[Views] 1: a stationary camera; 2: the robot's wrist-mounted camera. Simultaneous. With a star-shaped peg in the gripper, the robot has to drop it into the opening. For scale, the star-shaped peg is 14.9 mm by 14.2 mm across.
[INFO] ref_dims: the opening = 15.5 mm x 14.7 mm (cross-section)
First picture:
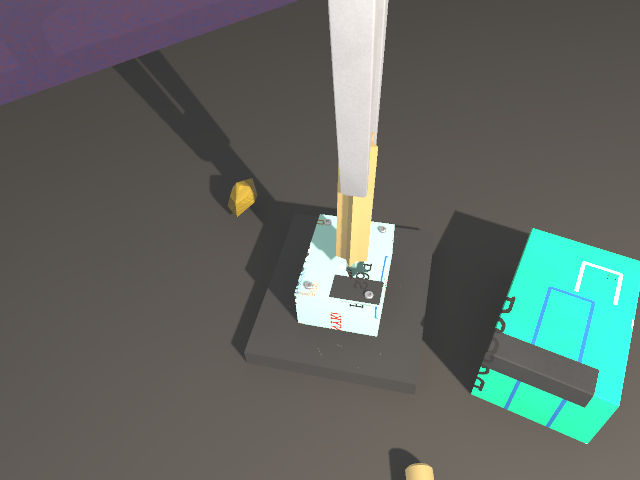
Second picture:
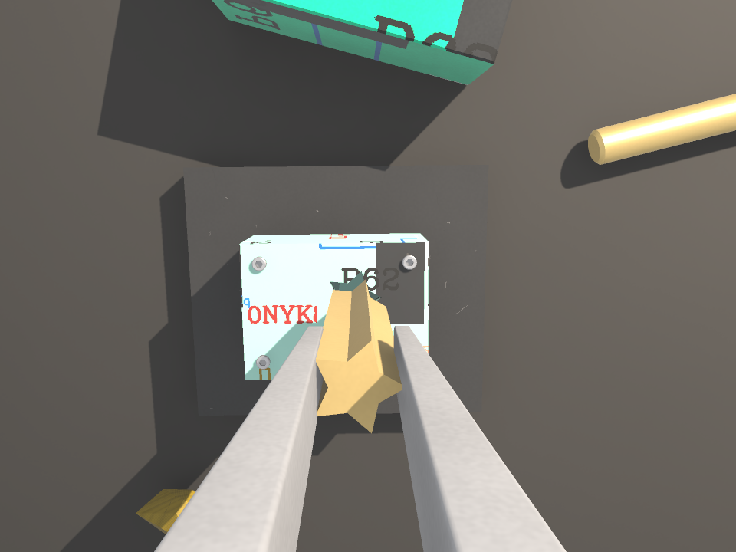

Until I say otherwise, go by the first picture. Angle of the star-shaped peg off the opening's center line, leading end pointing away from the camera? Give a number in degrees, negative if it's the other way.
0

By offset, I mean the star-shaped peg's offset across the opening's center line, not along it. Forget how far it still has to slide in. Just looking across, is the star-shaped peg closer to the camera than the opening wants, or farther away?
closer

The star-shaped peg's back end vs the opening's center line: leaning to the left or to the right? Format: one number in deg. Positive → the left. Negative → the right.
-2

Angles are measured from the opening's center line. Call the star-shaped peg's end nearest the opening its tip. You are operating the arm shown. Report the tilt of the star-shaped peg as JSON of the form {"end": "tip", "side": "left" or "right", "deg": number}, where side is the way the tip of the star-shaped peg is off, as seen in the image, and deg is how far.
{"end": "tip", "side": "left", "deg": 2}

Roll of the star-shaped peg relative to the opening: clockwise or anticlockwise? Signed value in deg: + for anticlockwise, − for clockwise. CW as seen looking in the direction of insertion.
0
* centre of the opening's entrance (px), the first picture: x=353, y=266
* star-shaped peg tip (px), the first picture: x=352, y=254
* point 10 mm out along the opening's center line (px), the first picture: x=353, y=252
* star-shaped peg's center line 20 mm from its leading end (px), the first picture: x=354, y=225
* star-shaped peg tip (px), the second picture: x=356, y=306
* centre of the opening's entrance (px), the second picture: x=353, y=297
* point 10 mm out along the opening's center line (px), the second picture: x=352, y=305
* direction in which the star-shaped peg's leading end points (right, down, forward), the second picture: [-0.01, -0.14, 0.99]
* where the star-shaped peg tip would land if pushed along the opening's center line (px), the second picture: x=356, y=299
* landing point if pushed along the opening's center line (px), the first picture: x=352, y=267

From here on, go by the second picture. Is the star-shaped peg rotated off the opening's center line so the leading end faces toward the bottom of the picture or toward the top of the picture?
down

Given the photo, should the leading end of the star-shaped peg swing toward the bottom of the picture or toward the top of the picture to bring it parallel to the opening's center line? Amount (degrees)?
2° up
